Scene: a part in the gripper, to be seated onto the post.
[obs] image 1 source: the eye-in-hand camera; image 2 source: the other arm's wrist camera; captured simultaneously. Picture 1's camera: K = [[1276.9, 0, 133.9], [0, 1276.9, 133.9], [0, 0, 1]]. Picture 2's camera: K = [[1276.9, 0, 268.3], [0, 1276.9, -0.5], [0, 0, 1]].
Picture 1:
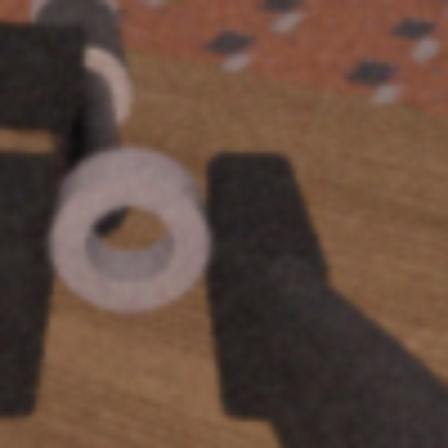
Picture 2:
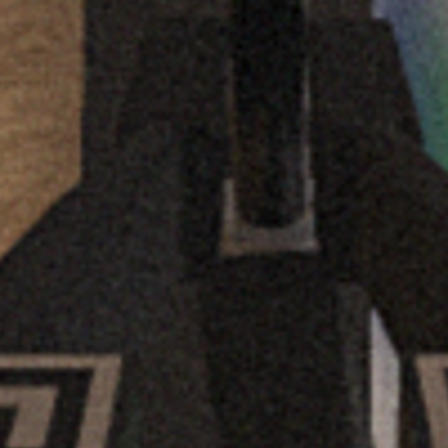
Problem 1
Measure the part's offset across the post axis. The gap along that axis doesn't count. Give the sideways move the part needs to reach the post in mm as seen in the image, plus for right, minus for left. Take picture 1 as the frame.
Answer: -5.1 mm

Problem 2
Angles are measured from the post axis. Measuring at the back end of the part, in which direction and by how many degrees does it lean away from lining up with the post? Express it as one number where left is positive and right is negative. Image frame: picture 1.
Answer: +4.3°
